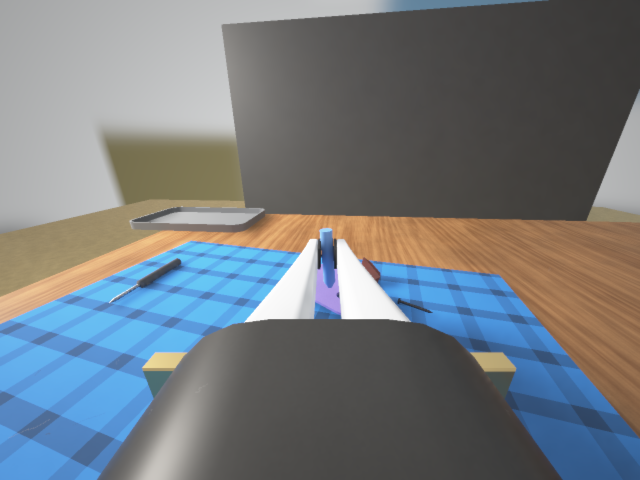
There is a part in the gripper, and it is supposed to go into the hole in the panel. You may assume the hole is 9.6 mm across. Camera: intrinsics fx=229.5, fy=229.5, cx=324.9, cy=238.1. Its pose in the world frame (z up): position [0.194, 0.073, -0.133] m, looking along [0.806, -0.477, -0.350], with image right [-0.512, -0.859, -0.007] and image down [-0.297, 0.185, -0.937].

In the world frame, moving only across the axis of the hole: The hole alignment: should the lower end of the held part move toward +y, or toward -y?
-y
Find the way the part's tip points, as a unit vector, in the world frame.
[-0.06, -0.04, -1.00]
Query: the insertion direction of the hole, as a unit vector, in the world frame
[0.00, 0.00, -1.00]
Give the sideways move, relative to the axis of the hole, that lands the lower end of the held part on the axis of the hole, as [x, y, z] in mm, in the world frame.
[-4.1, -8.9, 0.0]
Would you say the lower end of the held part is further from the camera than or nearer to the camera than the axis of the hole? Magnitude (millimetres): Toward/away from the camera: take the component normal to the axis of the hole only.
Nearer, 2 mm
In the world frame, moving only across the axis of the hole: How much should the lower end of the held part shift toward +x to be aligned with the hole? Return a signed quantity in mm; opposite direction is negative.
-4
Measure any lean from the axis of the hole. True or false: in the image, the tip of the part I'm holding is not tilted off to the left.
True
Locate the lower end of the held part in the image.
(329, 287)
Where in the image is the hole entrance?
(342, 295)
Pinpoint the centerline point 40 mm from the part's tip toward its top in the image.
(326, 236)
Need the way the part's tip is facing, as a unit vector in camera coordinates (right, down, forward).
[0.07, 0.94, 0.32]
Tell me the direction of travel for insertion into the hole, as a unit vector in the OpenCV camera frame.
[0.01, 0.94, 0.35]
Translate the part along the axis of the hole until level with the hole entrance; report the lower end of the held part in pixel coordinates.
(329, 295)
